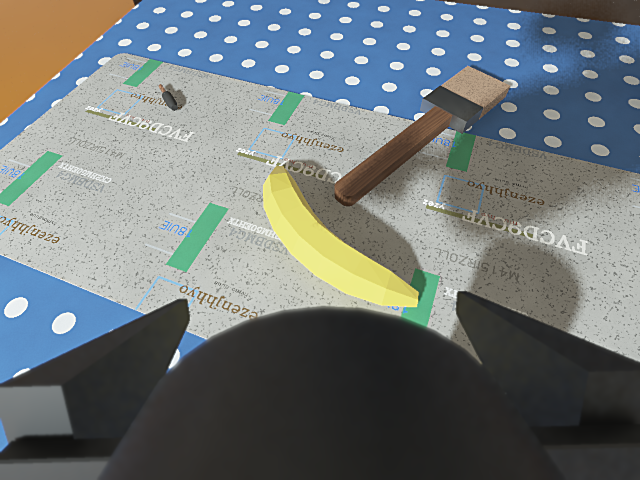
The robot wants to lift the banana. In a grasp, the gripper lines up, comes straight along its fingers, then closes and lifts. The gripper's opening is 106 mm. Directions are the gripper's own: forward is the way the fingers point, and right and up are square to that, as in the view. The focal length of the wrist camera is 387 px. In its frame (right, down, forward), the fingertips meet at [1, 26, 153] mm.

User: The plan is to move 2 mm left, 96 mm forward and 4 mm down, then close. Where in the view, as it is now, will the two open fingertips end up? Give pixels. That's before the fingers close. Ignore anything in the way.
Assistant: [234, 247] and [400, 242]

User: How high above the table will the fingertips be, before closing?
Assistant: 21 mm

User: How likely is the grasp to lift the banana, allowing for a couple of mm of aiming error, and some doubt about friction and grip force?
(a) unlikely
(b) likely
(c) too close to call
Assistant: a
